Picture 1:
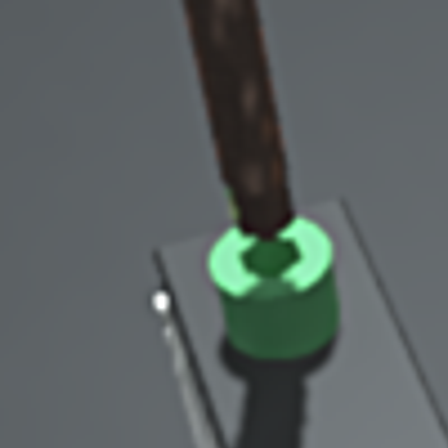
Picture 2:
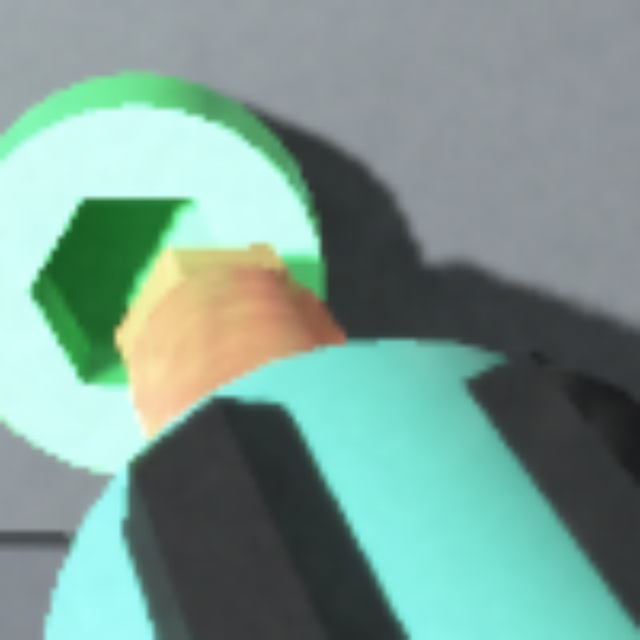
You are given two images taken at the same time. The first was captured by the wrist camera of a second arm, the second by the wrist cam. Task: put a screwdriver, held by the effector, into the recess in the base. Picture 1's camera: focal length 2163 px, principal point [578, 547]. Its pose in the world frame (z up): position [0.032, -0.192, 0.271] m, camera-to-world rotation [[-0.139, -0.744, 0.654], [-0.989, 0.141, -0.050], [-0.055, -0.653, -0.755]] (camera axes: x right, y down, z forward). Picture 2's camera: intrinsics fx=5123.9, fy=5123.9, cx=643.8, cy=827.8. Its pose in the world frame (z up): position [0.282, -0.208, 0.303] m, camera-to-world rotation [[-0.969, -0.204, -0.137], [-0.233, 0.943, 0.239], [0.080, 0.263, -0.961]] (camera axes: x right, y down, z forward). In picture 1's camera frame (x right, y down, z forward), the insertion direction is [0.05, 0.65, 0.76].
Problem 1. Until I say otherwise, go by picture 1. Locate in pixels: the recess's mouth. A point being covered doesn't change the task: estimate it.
[270, 256]

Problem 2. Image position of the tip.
[264, 222]

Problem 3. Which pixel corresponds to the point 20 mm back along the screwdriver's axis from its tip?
[243, 116]

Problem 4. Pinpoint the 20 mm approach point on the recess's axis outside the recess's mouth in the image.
[247, 148]

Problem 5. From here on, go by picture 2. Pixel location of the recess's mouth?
[138, 292]

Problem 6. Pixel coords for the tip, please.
[219, 333]

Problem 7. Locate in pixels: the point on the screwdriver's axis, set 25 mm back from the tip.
[271, 439]

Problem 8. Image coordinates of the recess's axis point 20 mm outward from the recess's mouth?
[131, 367]

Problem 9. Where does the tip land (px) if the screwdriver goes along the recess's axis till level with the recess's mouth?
[219, 298]

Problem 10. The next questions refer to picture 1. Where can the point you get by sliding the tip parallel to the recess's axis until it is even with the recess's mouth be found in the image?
[275, 273]

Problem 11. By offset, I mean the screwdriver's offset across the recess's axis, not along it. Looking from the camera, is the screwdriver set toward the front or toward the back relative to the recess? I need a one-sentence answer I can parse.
It is set toward the front.

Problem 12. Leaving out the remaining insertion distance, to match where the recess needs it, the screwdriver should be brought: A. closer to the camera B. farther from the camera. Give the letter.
B

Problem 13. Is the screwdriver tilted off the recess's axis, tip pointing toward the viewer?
No

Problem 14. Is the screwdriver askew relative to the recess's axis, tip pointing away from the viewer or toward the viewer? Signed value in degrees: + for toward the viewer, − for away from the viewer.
-5
